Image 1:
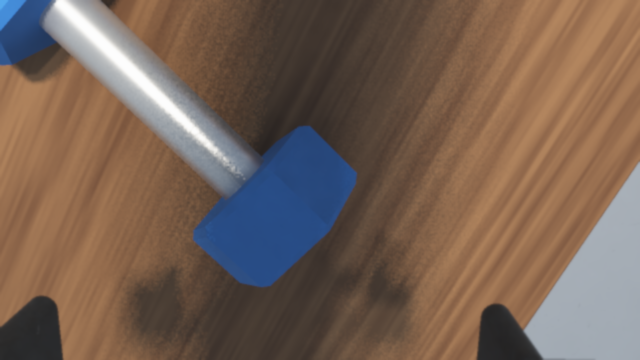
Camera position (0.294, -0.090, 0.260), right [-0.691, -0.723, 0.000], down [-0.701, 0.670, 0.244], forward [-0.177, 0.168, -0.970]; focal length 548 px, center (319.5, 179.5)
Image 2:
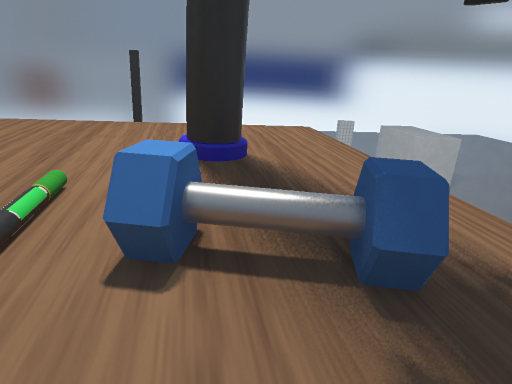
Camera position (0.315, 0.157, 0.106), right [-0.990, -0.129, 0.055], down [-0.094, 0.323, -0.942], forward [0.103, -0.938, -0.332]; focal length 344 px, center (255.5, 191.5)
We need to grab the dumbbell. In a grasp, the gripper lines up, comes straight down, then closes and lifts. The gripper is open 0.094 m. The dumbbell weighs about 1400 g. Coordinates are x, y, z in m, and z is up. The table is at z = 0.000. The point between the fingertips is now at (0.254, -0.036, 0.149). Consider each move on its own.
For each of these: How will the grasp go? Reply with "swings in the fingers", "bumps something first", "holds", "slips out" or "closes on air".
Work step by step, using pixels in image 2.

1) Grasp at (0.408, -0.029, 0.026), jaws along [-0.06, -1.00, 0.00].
Open fingertips: (87, 237) and (168, 181)
Their height above the table: 0.026 m
Way in: clear.
The fingers overlap it by 0.037 m from their tips.
Width at the pads: 0.072 m
Once gripped, the pads press on it head-on.
Weight: about 1400 g
Center of mass: (272, 209), 0.082 m horizontally from the middle of where it's gripped
That's more twist than the pads can resist.
Answer: swings in the fingers

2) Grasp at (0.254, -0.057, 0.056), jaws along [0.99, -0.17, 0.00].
Open fingertips: (317, 157) and (479, 176)
Their height above the table: 0.056 m
Way in: clear.
The fingers overlap it by 0.007 m from their tips.
They meet a corner or a slope.
That's too steep for friction to hold.
Answer: slips out
